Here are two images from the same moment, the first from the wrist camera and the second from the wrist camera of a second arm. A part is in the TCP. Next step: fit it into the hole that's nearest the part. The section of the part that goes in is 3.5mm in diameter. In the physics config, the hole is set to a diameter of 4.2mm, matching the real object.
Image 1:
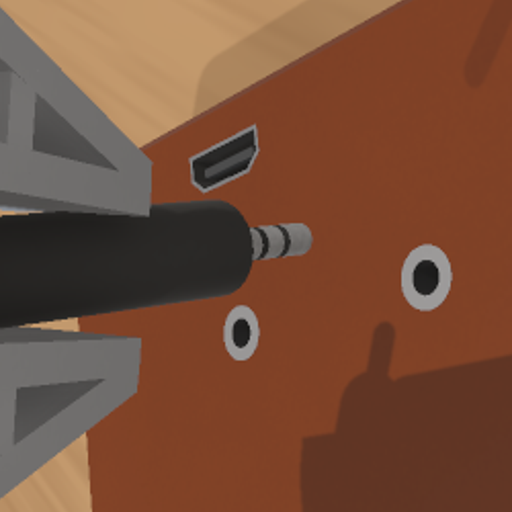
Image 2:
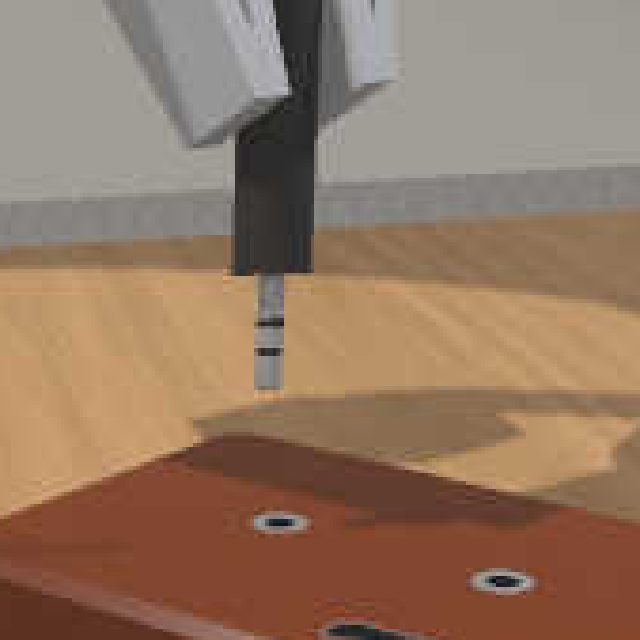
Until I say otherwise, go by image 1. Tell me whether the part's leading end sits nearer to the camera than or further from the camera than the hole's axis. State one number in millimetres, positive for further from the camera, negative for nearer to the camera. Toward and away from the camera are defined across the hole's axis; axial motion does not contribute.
+0.5

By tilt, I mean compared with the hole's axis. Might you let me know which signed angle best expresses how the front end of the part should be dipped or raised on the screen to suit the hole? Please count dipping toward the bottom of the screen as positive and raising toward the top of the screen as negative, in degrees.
+7.4°

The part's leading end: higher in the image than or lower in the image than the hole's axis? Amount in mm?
3.3 mm higher

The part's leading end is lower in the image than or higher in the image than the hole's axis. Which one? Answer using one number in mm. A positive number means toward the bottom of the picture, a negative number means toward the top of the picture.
-3.3

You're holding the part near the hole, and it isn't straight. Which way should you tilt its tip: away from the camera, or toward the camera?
toward

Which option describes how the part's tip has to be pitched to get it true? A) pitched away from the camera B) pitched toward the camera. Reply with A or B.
B
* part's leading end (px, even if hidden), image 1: (302, 238)
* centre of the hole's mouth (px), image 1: (425, 277)
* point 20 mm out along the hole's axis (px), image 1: (292, 267)
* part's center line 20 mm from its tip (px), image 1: (175, 252)
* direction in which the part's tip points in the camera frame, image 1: [0.78, -0.08, 0.61]
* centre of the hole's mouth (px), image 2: (279, 523)
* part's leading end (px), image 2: (267, 390)
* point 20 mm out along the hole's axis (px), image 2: (286, 373)
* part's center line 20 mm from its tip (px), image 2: (273, 224)
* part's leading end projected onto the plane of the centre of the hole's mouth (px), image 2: (261, 528)
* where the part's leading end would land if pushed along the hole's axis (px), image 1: (425, 249)

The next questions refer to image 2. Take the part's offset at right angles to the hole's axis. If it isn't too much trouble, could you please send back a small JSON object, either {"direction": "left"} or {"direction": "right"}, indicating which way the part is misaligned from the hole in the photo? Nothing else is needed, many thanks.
{"direction": "left"}
